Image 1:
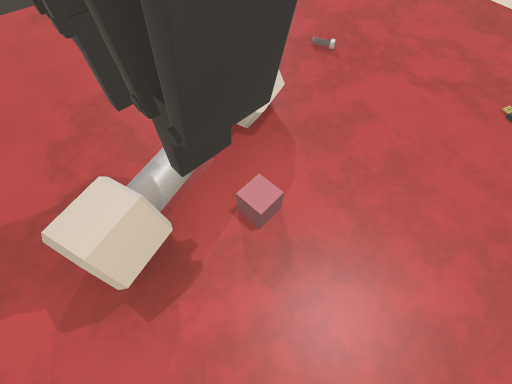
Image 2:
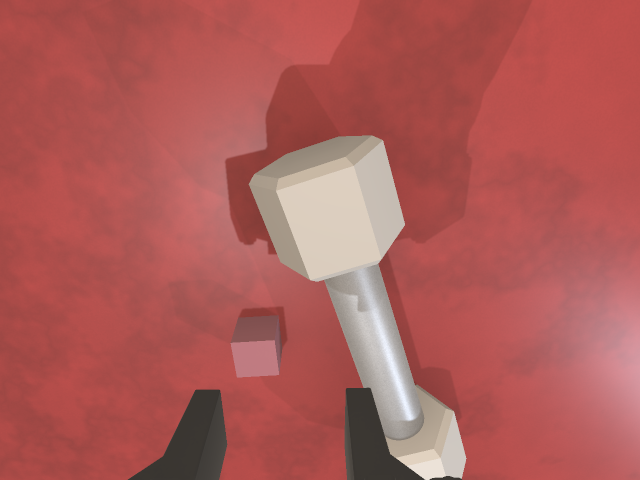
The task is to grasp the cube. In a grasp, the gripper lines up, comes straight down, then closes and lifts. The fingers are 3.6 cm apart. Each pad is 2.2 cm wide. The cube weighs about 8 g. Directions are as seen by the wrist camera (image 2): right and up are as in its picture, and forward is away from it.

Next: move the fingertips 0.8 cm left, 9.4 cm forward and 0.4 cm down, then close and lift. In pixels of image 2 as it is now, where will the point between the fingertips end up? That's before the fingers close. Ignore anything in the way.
(284, 349)

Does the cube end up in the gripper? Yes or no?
No

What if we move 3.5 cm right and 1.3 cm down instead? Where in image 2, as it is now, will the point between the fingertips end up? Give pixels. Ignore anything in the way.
(401, 461)

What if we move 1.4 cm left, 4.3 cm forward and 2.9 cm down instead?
(259, 444)

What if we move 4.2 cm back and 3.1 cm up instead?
(266, 351)
